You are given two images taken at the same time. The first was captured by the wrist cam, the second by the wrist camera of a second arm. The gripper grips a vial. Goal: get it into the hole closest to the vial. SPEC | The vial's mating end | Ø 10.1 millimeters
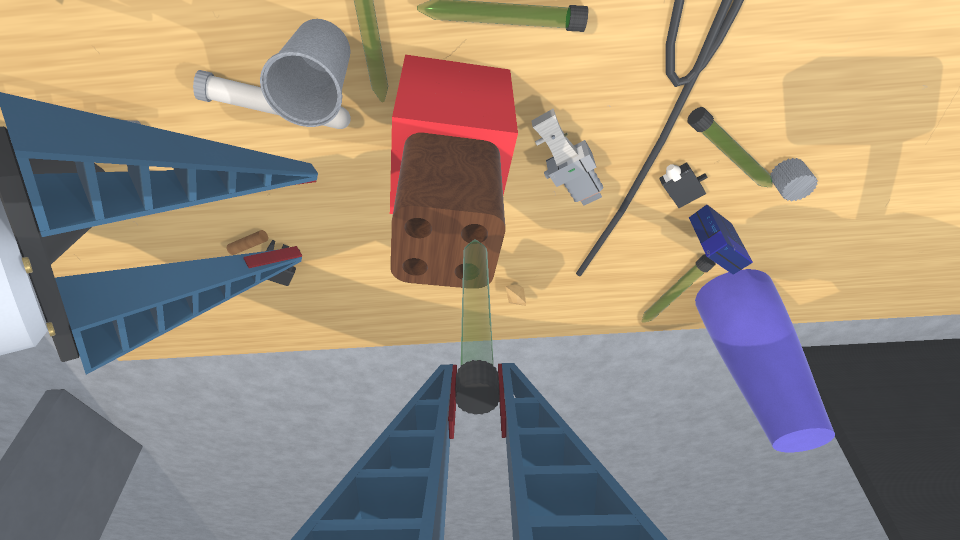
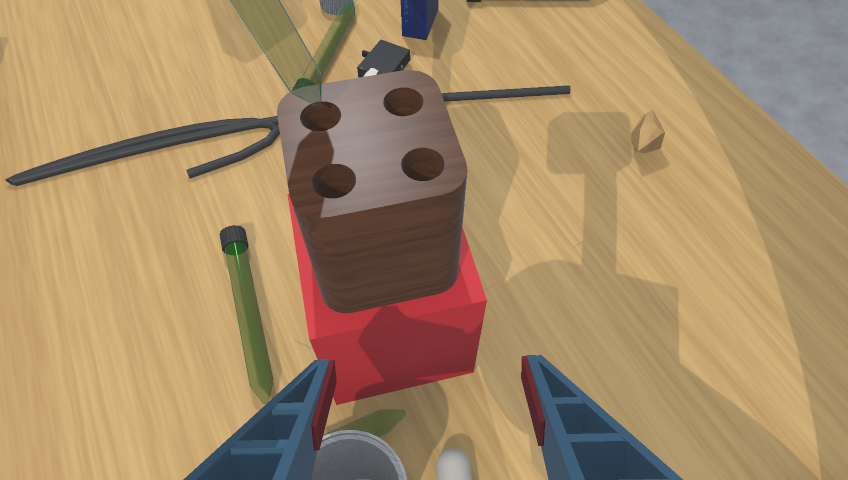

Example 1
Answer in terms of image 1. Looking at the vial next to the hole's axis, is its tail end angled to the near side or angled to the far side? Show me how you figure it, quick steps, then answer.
Tip at (475, 242)
50 mm back along its center line: (476, 310)
If it were straight, that would be at (476, 335)
The difference has a component of 21.1 px to the near side
At about 1.67 px/mm, that's 21.1 / 1.67 = 12.6 mm
Its tail end leans asin(12.6 / 50) = 15° that way, so its tip points to the far side
Answer: near side
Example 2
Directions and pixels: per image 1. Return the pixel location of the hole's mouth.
(474, 234)
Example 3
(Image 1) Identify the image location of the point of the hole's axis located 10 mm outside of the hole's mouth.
(474, 249)
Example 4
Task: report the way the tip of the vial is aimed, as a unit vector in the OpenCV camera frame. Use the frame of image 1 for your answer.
[-0.01, -0.54, 0.84]
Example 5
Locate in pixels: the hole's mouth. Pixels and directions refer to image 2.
(320, 116)
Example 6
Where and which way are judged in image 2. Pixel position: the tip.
(317, 102)
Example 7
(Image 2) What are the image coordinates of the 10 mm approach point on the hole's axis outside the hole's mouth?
(315, 90)
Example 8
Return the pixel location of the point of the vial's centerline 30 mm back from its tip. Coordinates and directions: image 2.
(269, 23)
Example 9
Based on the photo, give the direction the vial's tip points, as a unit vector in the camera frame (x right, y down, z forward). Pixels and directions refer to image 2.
[0.23, 0.44, 0.87]
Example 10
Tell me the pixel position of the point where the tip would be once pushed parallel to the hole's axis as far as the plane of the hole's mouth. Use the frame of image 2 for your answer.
(320, 115)
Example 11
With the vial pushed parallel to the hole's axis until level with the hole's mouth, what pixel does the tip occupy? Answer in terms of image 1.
(475, 233)
